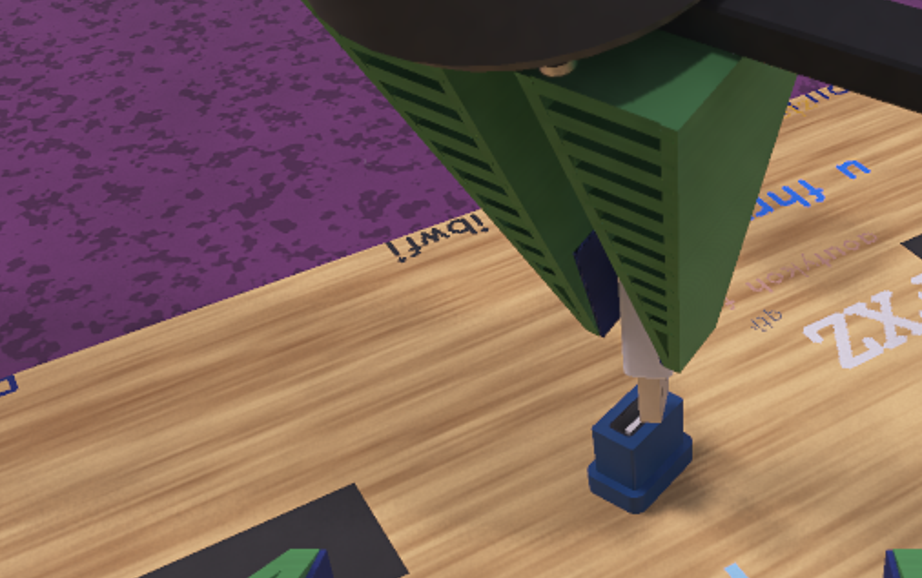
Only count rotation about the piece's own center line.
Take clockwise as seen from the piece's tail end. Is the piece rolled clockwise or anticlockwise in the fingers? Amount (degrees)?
28° anticlockwise
